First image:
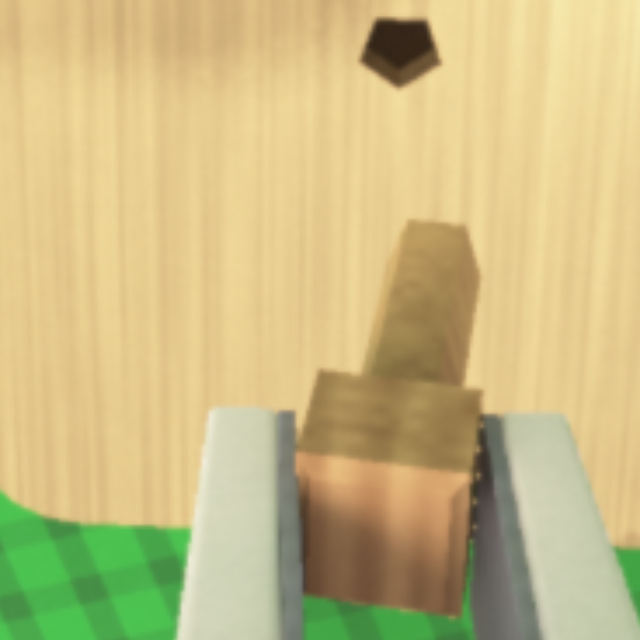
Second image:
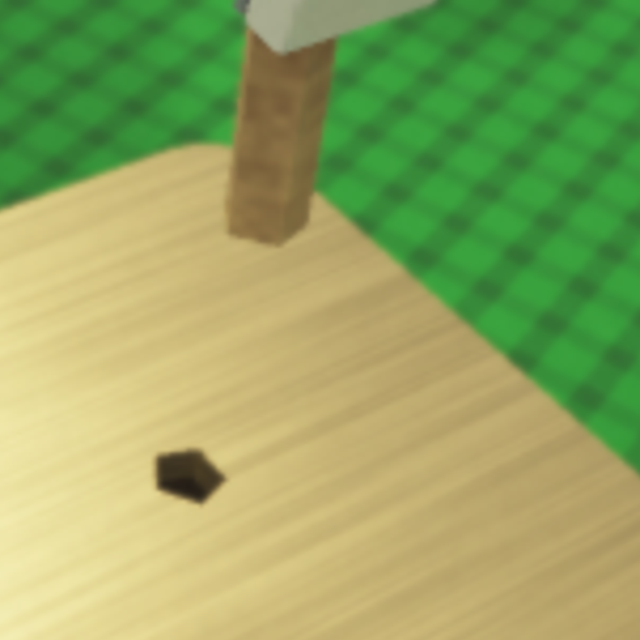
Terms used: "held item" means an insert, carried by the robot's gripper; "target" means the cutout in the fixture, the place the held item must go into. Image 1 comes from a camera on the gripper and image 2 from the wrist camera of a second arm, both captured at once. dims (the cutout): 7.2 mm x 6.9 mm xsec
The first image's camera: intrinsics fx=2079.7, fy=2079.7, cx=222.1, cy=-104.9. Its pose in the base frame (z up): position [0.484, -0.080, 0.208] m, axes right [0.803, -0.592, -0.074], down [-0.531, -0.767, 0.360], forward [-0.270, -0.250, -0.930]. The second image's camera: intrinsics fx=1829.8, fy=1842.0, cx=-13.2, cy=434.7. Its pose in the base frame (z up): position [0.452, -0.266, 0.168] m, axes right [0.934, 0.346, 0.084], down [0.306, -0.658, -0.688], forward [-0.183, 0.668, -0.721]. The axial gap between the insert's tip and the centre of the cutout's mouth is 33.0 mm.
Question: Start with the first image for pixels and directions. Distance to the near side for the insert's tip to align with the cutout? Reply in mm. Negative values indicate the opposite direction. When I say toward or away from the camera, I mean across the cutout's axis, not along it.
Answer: 1
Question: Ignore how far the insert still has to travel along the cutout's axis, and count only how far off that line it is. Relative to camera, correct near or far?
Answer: Near
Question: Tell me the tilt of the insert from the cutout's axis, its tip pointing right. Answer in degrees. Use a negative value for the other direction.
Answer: 7
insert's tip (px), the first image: (434, 257)
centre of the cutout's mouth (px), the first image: (400, 51)
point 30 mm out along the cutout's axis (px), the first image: (402, 224)
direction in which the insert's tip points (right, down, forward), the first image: [0.19, -0.35, 0.92]
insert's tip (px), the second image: (262, 222)
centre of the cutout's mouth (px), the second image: (187, 474)
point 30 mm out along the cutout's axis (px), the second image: (246, 231)
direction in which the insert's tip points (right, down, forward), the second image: [-0.02, 0.76, 0.65]
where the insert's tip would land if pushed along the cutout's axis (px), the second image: (195, 494)
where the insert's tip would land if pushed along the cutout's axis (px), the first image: (427, 61)
